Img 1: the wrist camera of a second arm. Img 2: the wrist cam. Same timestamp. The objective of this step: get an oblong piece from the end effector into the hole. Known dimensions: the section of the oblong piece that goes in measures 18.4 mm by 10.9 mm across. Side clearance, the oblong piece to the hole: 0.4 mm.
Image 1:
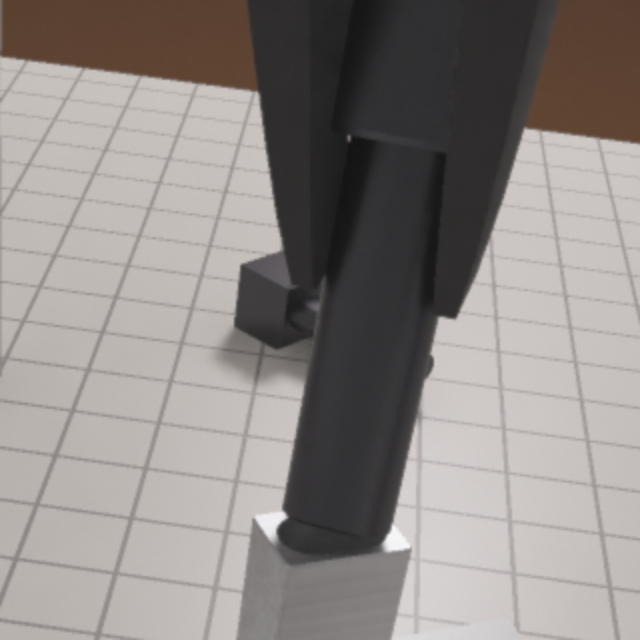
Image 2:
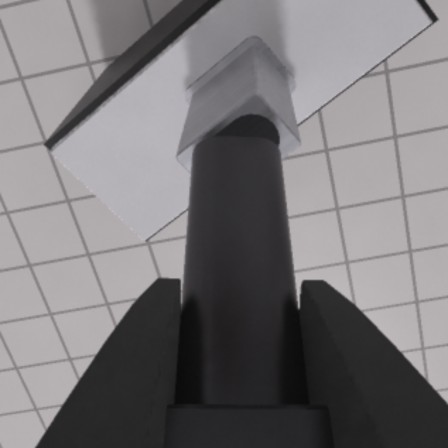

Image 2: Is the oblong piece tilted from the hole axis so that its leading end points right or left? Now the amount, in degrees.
left, 2 deg
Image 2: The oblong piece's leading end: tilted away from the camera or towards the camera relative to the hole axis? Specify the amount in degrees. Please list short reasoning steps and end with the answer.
Leading end at (236, 155)
50 mm back along its center line: (241, 392)
If it were straight, that would be at (230, 321)
The difference has a component of 80.7 px away from the camera
At about 5.88 px/mm, that's 80.7 / 5.88 = 13.7 mm
Its back end leans asin(13.7 / 50) = 16° that way, so its leading end points towards the camera
Answer: towards, 16 deg
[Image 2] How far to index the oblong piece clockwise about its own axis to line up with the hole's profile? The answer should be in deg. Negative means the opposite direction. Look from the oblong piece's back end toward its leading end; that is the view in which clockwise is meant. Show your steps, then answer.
Across its leading end, its midline runs from (195, 154) to (277, 156)
Matched to the hole, that would run from (206, 175) to (268, 134)
So it's rolled about 43° clockwise
Answer: -43
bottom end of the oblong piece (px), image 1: (335, 522)
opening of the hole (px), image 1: (332, 531)
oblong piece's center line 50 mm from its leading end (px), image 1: (401, 197)
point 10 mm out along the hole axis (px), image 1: (341, 479)
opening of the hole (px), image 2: (237, 150)
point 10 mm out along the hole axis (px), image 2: (237, 172)
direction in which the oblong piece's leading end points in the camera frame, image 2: [-0.01, -0.62, 0.78]
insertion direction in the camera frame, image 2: [0.02, -0.38, 0.92]
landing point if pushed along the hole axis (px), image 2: (236, 152)
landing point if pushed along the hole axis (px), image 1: (334, 531)
